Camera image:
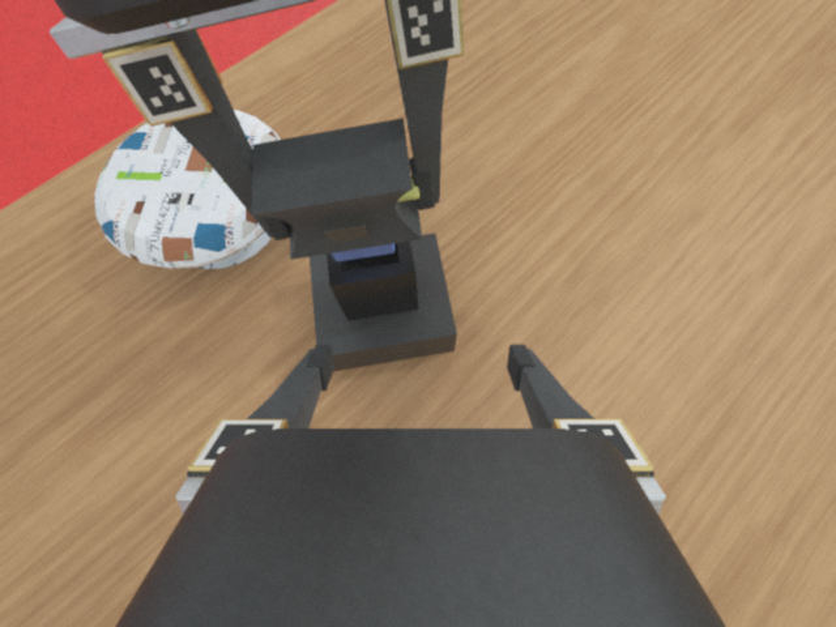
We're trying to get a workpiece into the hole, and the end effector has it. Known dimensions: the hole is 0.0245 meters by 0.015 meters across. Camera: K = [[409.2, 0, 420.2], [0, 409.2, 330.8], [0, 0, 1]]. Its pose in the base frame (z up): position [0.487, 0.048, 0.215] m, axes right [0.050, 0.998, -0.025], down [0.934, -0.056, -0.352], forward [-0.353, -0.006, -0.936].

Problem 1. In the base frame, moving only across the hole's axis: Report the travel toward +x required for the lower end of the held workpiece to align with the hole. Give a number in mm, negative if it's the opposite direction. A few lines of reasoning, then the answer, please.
Move to the right ≈ 0.7 mm, along [-0.22, 0.98, 0.00]
Move further from the camera ≈ -0.6 mm, along [-0.98, -0.22, 0.00]
x: 0.7 × -0.22 + -0.6 × -0.98 = 0.4 mm
Final answer: 0.4
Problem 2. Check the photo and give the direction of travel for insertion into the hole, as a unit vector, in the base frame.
[0.00, 0.00, -1.00]
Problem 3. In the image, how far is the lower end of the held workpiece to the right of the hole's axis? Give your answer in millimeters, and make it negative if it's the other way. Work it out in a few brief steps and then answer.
Lower end at (364, 242), hole at (369, 251)
Gap along the axis ≈ 6.7 mm
Pushed straight in, it lands at (367, 251)
Its miss has a component of 1.7 px to the left
Scale that way ≈ 2.37 px/mm
Offset = 1.7 / 2.37 = 0.7 mm
Final answer: -0.7
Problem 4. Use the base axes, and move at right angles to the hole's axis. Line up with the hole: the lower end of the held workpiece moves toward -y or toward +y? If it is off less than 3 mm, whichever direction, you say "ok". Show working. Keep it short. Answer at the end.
Move to the right ≈ 0.7 mm, along [-0.22, 0.98, 0.00]
Move further from the camera ≈ -0.6 mm, along [-0.98, -0.22, 0.00]
y: 0.7 × 0.98 + -0.6 × -0.22 = 0.8 mm
Final answer: ok
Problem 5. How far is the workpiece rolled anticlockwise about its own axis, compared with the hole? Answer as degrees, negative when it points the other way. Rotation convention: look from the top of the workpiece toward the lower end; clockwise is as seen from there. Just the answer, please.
-3
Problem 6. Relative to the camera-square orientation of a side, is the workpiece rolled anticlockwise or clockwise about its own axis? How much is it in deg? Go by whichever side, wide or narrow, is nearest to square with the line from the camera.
18 degrees clockwise
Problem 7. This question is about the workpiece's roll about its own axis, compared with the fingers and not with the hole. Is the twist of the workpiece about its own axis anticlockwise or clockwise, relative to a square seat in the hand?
Clockwise
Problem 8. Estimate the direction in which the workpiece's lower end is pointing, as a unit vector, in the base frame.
[-0.05, 0.08, -1.00]
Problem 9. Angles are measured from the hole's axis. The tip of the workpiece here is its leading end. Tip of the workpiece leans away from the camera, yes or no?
Yes
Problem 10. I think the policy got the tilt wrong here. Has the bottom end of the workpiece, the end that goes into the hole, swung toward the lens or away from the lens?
away
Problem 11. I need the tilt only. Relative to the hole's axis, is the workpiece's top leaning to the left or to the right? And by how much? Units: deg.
5 degrees left
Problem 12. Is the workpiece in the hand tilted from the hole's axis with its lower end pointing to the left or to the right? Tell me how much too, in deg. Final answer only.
5 degrees right
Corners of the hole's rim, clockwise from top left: (338, 241), (395, 232), (400, 262), (342, 271)
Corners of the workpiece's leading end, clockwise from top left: (336, 232), (390, 223), (393, 252), (338, 261)
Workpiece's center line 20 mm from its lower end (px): (351, 214)
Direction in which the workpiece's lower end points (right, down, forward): [0.10, 0.30, 0.95]
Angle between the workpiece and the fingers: 19 degrees
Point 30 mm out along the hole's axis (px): (356, 206)
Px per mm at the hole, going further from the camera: 2.0
